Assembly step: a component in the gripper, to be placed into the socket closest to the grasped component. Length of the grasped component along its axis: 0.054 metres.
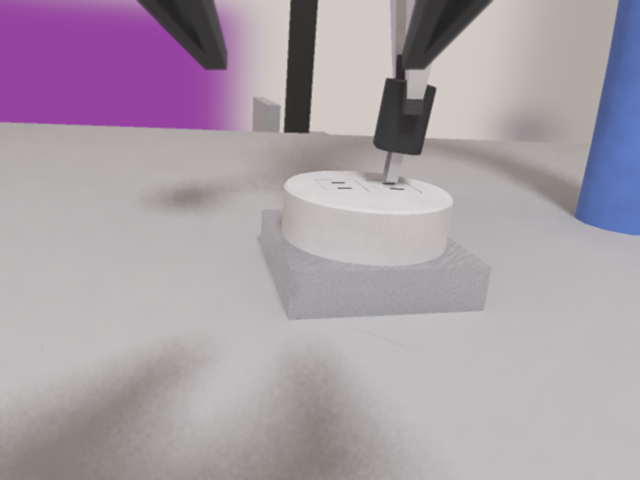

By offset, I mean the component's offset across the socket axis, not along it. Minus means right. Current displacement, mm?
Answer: 2 mm
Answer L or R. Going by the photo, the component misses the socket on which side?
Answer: L
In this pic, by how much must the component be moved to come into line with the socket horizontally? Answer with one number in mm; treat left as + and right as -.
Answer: -2 mm
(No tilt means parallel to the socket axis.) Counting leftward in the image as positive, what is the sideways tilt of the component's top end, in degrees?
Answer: -5°
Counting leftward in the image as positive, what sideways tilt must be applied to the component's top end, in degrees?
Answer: 5°
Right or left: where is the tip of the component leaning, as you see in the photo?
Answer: left
